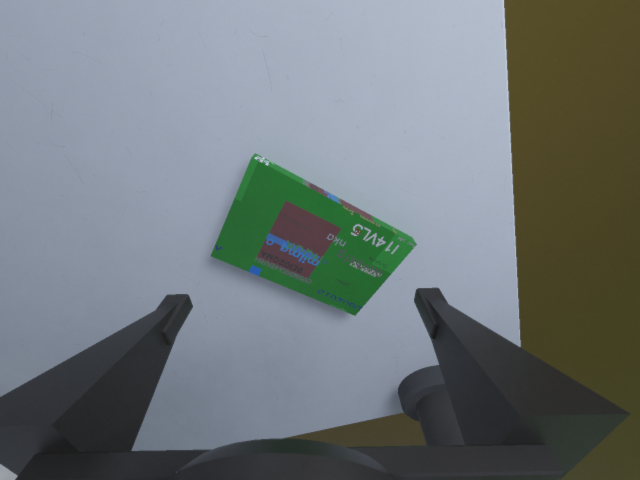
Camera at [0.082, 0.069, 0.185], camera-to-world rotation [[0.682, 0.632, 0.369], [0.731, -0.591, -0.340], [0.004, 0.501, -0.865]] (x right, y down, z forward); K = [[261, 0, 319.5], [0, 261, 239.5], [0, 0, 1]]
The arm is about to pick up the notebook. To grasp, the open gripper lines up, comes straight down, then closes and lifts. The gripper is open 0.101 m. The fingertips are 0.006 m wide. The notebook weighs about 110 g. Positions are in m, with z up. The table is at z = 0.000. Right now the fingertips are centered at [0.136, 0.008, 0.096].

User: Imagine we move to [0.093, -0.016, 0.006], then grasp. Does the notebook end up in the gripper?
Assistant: No.

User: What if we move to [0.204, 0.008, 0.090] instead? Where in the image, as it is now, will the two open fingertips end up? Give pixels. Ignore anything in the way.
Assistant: [298, 357] and [476, 353]

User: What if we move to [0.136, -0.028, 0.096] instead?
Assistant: [151, 337] and [352, 332]
